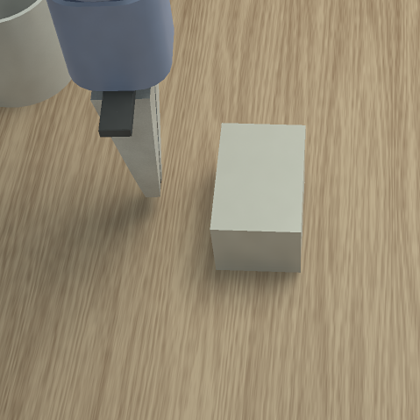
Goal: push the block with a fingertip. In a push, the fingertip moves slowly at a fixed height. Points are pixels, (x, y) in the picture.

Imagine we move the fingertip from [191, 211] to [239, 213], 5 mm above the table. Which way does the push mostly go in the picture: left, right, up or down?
right

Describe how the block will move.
It slides along with almost no turn.
